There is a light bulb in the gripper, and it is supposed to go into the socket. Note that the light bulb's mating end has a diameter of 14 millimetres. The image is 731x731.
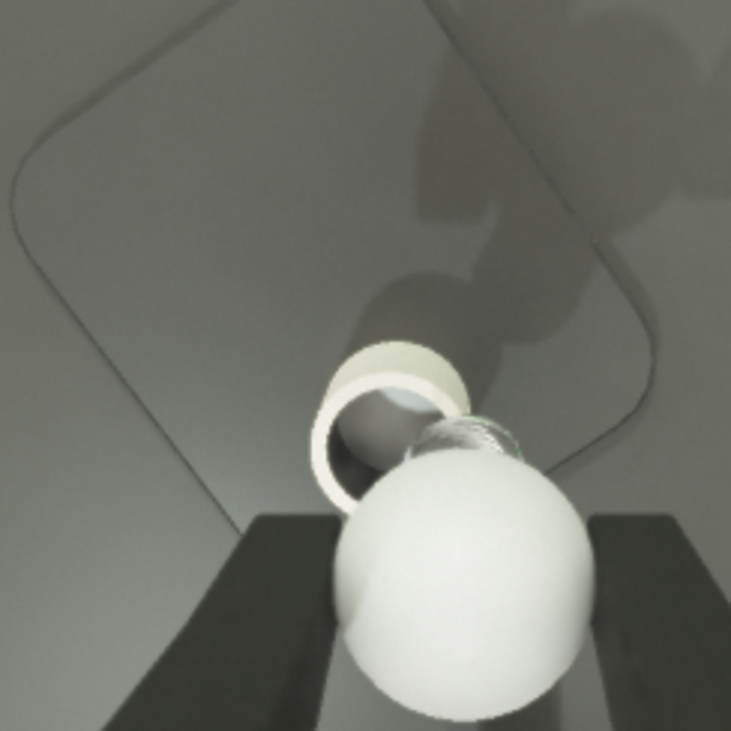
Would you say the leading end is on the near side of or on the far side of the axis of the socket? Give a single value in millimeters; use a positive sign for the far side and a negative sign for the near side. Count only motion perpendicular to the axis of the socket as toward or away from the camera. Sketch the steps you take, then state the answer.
Leading end at (464, 472), socket at (390, 449)
Gap along the axis ≈ 9.7 mm
Pushed straight in, it lands at (464, 444)
Its miss has a component of 11.3 px to the near side
Scale that way ≈ 8.09 px/mm
Offset = 11.3 / 8.09 = 1.4 mm
Answer: -1.4
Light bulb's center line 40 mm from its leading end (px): (464, 637)
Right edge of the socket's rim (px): (455, 455)
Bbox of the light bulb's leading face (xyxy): [404, 414, 524, 529]
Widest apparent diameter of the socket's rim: 130 px
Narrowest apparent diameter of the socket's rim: 124 px
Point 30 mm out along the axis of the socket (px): (373, 549)
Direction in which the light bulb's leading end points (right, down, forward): [0.00, -0.17, 0.98]
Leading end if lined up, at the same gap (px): (385, 477)
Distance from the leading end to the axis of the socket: 8.8 mm
